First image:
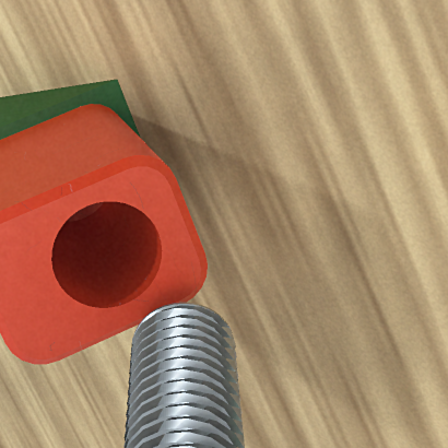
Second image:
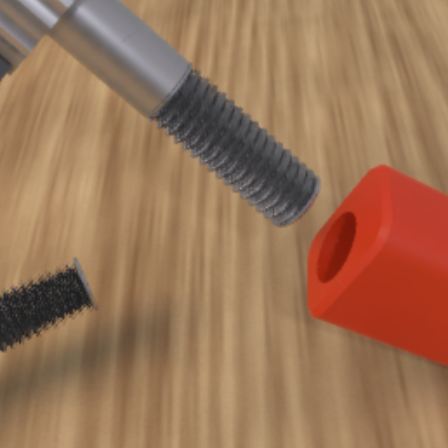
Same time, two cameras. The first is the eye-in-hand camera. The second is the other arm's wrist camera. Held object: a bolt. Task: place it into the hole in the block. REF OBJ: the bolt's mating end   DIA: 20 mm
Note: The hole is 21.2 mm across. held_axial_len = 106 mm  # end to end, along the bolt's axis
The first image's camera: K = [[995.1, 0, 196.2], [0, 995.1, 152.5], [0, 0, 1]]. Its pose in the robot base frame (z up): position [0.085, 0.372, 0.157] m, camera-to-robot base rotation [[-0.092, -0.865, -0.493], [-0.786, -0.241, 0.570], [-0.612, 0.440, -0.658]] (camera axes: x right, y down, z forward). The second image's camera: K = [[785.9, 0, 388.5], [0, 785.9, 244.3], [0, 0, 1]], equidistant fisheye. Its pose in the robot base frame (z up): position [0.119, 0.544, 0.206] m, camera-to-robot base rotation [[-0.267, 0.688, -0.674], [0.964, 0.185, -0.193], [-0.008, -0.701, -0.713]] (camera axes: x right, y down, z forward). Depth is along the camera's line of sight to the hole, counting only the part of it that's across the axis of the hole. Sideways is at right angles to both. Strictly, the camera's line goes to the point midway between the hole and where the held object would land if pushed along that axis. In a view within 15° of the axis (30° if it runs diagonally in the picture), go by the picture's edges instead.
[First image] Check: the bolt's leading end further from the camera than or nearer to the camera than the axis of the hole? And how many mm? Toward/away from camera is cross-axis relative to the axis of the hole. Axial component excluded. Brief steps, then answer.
The first image: tip at (183, 344), hole at (107, 255)
The second image: tip at (298, 202), hole at (335, 246)
Let g be the gap along the axis, d the offset away from the first image's camera, and s the offset to the right in the first image
s ≈ 4.2 mm
In the first image it looks 21.5 mm out along the axis: 0.34 g + 0.94 d - 0.03 s = 21.5
In the second image it looks 15.3 mm out along the axis: 0.93 g + 0.31 d + 0.21 s = 15.3
Solving: g = 8.9 mm, d = 19.8 mm
So: 19.8 mm further
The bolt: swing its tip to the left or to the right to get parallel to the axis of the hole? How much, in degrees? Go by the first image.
16° left
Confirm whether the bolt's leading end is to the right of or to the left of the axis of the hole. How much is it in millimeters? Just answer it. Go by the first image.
4.2 mm right
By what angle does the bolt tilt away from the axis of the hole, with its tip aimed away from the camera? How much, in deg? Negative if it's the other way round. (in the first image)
-4
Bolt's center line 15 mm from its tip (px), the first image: (183, 393)
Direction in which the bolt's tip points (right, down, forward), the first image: [-0.02, -0.39, 0.92]
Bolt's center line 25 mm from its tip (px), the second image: (236, 149)
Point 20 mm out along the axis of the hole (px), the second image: (272, 220)
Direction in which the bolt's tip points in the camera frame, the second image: [0.65, 0.57, 0.50]
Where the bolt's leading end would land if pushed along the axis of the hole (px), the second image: (324, 213)
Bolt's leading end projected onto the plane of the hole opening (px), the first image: (172, 327)
